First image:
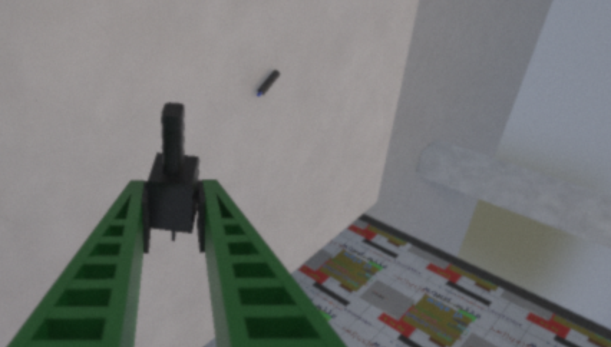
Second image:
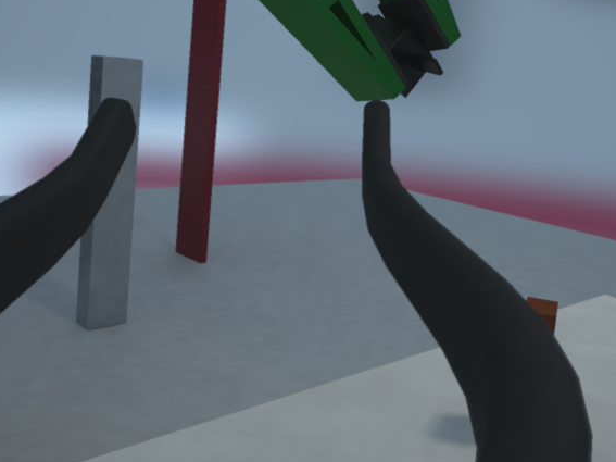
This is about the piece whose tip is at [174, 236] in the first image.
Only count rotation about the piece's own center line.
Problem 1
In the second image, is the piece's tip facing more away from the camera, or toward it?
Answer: toward

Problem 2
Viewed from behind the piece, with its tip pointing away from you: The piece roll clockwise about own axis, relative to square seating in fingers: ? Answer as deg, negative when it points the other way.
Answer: 10.4

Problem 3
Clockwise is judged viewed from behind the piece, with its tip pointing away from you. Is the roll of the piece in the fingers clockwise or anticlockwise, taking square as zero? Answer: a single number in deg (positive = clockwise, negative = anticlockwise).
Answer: 10.4

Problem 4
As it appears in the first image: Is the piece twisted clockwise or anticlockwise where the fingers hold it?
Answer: clockwise

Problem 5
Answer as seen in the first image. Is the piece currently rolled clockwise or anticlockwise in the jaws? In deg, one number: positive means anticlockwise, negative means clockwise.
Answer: -10.4
